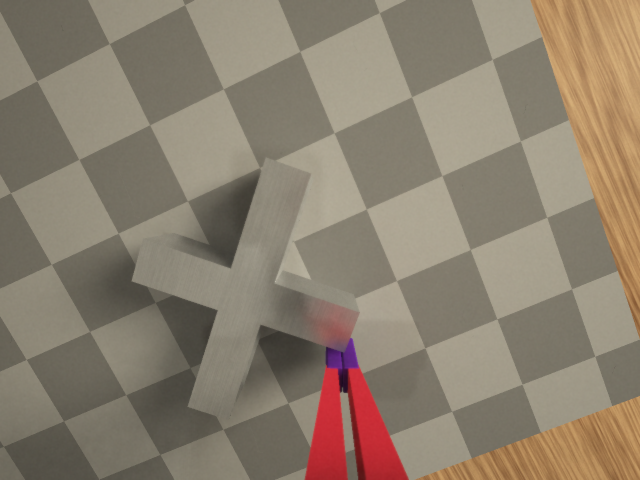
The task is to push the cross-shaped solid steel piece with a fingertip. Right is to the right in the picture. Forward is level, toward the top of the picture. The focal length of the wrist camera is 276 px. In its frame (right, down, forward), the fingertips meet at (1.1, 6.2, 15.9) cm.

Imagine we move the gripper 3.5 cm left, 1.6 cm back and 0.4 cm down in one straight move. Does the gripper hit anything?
No

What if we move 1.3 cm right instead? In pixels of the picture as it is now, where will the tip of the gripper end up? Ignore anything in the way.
(361, 348)

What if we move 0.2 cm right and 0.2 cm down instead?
(342, 346)

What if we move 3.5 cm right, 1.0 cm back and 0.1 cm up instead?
(399, 366)

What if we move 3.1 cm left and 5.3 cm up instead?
(267, 417)
